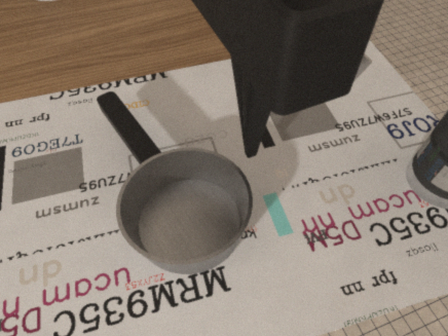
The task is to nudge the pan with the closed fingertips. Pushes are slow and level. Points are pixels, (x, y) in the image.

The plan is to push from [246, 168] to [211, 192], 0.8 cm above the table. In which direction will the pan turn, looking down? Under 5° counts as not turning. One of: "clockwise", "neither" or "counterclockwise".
neither
